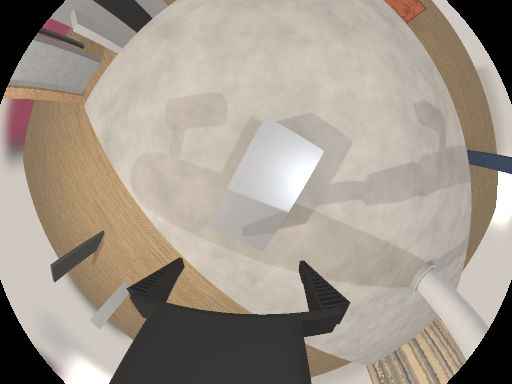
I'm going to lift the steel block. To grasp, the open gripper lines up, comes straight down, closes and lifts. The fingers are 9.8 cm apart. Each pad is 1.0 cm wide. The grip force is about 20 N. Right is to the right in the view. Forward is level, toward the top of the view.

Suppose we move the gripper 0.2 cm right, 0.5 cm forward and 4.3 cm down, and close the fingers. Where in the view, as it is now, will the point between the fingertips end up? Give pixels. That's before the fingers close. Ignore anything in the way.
[245, 237]

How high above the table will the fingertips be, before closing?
4.5 cm

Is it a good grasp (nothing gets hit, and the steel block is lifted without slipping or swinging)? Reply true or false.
false

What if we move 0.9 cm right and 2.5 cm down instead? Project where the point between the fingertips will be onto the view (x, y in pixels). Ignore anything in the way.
[252, 250]

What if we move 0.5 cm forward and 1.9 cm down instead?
[240, 249]

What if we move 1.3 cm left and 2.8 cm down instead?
[228, 248]

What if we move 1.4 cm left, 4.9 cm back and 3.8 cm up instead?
[219, 333]
